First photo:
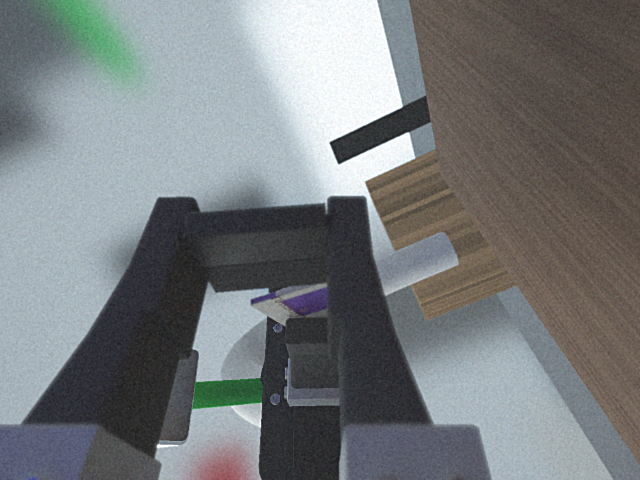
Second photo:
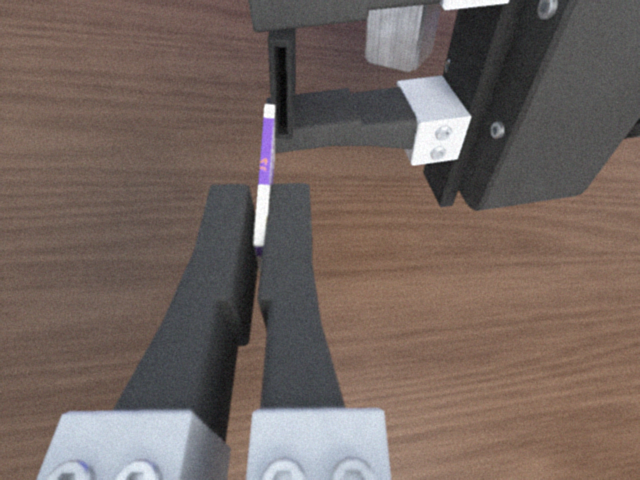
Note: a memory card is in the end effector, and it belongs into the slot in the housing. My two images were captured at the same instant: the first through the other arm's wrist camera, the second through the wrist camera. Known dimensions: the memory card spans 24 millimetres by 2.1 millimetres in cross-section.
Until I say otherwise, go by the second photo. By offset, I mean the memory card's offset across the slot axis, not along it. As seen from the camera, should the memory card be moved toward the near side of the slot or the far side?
near
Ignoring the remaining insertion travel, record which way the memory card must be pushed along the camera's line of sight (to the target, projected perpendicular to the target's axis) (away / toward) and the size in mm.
Toward, 3 mm
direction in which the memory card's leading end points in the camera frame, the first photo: [-0.36, -0.45, -0.82]
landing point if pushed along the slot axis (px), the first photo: (282, 270)
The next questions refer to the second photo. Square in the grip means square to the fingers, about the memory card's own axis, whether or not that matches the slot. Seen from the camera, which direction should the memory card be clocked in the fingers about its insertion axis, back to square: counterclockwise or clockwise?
counterclockwise
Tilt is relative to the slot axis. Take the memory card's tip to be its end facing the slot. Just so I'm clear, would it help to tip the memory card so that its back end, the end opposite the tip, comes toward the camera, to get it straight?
Yes
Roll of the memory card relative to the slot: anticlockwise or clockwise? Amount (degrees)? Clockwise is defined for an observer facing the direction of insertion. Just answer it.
clockwise, 4 degrees
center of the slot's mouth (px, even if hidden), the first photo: (271, 278)
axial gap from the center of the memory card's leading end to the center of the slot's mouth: 13 mm
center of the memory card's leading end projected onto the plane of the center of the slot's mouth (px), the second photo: (274, 105)
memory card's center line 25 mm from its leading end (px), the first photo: (317, 315)
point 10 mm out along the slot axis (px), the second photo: (279, 117)
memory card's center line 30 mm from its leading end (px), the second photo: (261, 251)
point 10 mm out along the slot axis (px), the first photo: (275, 293)
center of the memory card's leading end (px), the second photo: (270, 135)
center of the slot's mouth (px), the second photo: (281, 95)
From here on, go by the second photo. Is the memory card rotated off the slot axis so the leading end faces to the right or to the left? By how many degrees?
left, 2 degrees
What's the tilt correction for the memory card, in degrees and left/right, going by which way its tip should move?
2° right
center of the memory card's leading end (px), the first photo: (286, 290)
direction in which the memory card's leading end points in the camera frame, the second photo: [0.02, -0.96, 0.29]
